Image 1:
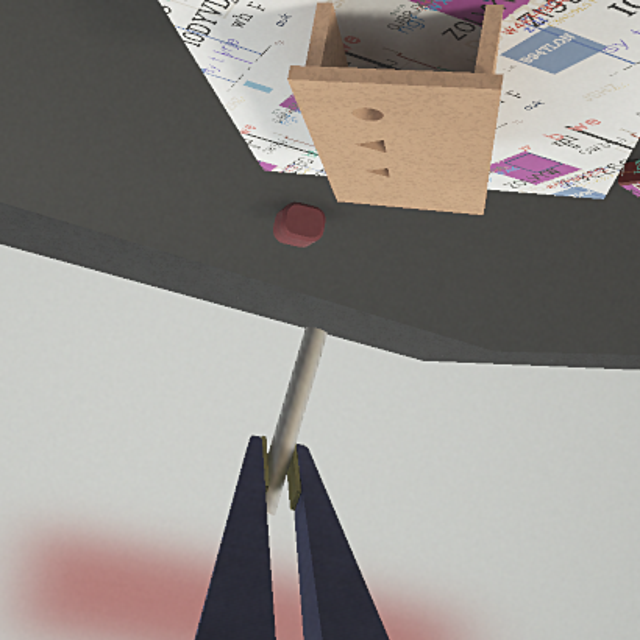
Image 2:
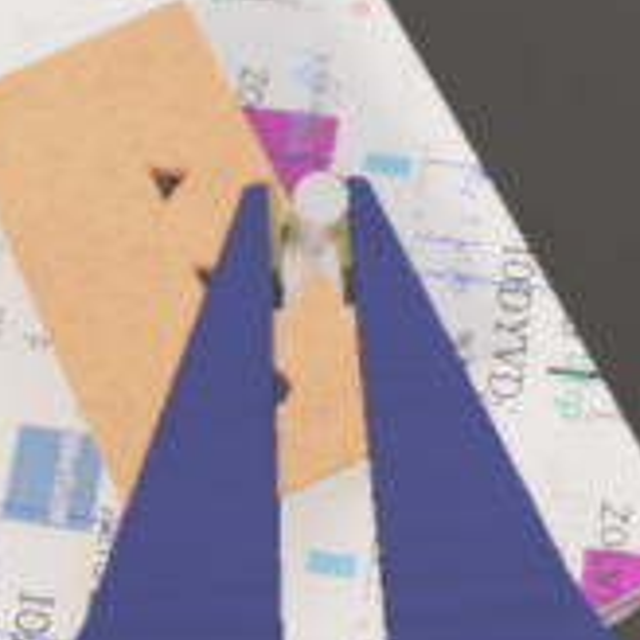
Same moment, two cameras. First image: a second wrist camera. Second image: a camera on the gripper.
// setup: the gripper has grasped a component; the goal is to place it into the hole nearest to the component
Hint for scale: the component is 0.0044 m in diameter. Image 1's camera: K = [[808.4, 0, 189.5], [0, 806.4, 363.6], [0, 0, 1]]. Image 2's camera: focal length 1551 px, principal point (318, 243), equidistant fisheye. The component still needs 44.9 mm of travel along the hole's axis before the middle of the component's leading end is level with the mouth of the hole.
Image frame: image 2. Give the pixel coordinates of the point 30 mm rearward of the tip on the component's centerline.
(313, 215)
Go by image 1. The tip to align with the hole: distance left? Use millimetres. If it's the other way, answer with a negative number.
-2.3
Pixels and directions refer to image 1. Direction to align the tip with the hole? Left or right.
right
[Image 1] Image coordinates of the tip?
(316, 331)
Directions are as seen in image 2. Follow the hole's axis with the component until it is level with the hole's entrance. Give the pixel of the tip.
(293, 406)
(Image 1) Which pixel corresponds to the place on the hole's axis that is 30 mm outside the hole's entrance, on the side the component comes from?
(341, 261)
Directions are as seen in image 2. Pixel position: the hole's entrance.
(268, 386)
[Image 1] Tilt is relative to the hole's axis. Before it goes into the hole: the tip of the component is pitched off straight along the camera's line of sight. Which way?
Away from the lens
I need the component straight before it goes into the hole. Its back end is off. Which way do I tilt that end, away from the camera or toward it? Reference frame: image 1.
Away from the camera.
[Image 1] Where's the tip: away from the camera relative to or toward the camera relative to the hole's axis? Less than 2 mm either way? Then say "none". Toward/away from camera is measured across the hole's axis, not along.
toward
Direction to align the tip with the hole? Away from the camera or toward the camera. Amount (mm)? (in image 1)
away, 3.6 mm
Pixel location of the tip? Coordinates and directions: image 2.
(279, 290)
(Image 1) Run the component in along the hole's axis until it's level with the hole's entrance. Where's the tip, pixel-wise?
(357, 105)
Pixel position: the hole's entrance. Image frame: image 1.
(368, 114)
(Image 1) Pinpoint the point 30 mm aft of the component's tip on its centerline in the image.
(271, 482)
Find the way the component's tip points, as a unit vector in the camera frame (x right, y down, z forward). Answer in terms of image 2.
[-0.12, 0.24, 0.96]
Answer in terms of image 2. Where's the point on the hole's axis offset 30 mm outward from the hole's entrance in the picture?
(256, 312)
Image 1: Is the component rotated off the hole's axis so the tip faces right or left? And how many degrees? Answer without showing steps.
right, 6°
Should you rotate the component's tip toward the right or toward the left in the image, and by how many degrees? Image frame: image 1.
Toward the left, 6°
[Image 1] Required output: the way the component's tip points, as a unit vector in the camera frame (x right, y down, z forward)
[0.30, -0.93, 0.21]
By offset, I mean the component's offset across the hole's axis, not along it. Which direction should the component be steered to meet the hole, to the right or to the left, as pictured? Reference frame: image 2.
It should be steered to the left.
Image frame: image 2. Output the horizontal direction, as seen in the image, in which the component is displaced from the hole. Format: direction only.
right
